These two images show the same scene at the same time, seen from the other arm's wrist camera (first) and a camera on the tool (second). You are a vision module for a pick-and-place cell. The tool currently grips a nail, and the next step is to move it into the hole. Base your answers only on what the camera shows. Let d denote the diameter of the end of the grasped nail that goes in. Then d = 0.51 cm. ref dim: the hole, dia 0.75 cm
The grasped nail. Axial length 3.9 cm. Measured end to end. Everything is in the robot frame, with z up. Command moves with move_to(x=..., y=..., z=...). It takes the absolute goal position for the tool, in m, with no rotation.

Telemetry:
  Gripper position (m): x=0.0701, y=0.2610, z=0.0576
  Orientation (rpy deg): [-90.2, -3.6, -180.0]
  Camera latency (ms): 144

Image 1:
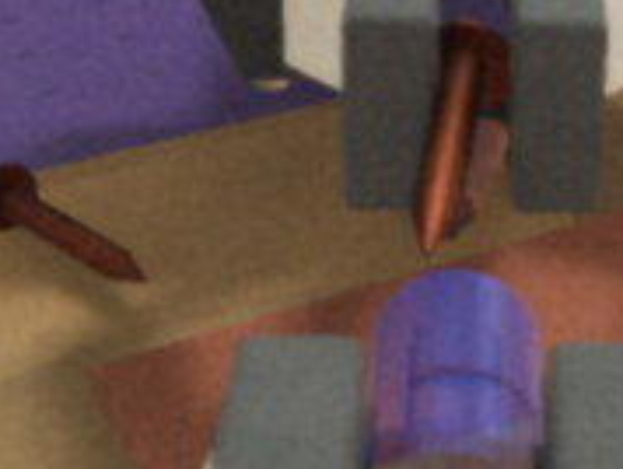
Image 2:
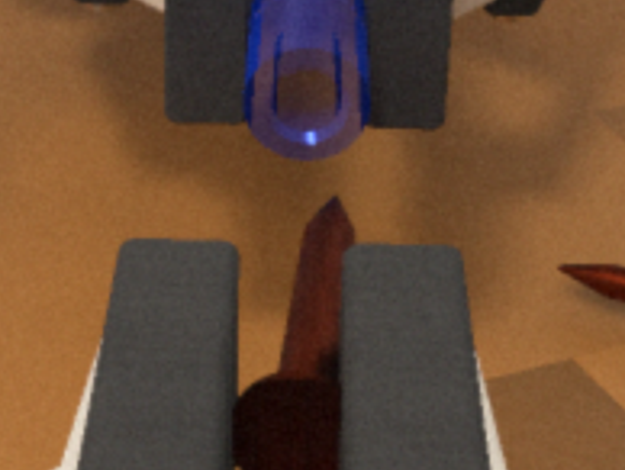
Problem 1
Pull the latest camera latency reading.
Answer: 144 ms
